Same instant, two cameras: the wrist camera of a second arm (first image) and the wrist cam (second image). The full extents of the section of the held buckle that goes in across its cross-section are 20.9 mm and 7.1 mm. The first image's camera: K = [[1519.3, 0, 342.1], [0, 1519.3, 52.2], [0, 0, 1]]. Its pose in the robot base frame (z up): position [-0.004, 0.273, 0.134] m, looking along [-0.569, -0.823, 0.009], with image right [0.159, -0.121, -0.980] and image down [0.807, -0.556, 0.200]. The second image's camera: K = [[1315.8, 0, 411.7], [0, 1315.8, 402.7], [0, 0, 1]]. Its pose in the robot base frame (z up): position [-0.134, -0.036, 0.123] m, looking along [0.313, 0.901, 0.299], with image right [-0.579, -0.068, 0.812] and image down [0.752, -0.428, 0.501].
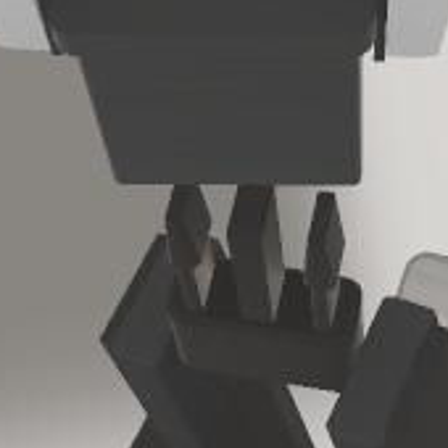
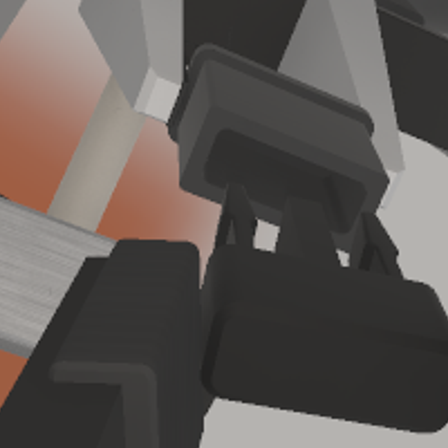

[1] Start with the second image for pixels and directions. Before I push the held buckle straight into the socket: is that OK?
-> No. Roll the held buckle 9.4 degrees clockwise, as seen from its back end. Then slide it straight in.
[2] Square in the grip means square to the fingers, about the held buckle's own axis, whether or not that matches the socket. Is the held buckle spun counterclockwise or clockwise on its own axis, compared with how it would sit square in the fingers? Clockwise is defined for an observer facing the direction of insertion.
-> clockwise
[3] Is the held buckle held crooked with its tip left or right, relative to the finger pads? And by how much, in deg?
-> 8.3 degrees left
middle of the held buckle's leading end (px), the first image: [250, 207]
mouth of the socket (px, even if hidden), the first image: [240, 134]
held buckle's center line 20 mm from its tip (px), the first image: [261, 279]
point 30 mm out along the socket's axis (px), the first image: [259, 258]
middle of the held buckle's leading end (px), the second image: [296, 225]
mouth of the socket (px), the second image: [285, 182]
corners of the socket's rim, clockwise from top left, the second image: [220, 125], [371, 186], [347, 237], [198, 179]
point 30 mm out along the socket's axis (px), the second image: [306, 264]
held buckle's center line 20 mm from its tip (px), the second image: [313, 285]
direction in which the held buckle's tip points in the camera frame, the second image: [-0.17, -0.45, 0.88]
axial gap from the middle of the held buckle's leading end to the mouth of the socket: 1.64 cm
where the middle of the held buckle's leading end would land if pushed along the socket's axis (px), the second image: [286, 183]
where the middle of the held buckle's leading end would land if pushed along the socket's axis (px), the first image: [239, 134]
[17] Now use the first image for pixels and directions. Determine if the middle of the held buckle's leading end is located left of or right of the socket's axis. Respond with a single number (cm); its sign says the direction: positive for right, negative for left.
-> -0.01
